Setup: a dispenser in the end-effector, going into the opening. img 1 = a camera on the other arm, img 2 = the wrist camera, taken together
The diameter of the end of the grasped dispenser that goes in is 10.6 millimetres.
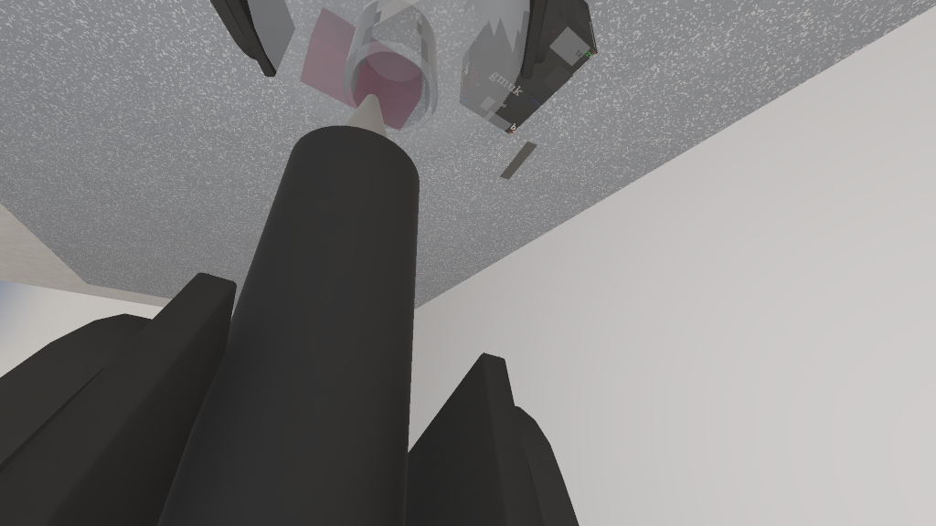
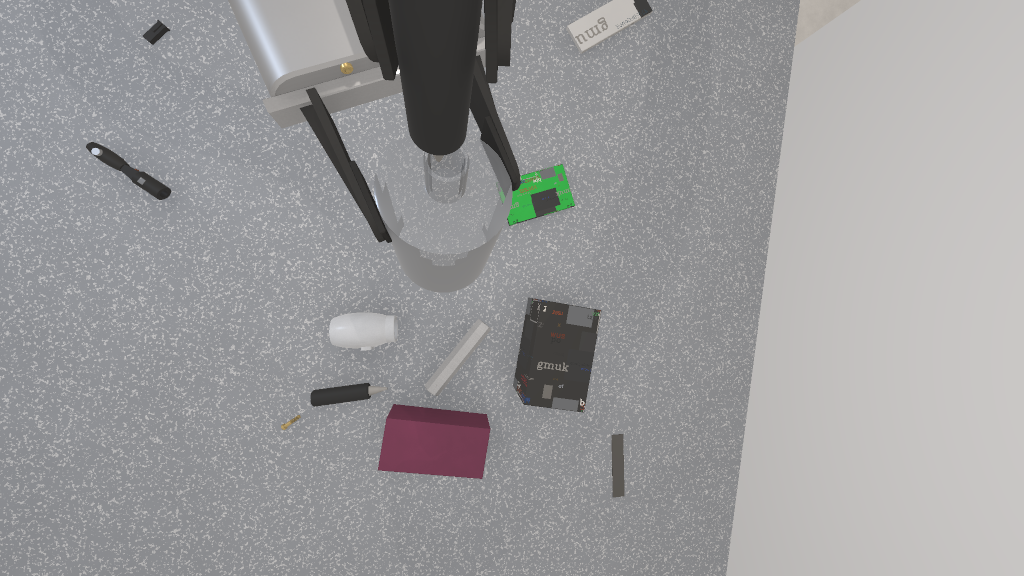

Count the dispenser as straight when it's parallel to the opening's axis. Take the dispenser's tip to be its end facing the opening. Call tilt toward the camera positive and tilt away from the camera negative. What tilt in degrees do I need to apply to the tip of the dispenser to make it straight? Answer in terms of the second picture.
+3.5°
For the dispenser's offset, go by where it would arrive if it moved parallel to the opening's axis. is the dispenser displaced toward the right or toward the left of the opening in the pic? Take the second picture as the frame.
toward the left
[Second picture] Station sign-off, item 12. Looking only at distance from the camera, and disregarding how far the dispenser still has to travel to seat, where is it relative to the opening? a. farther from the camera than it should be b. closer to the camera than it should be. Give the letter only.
b
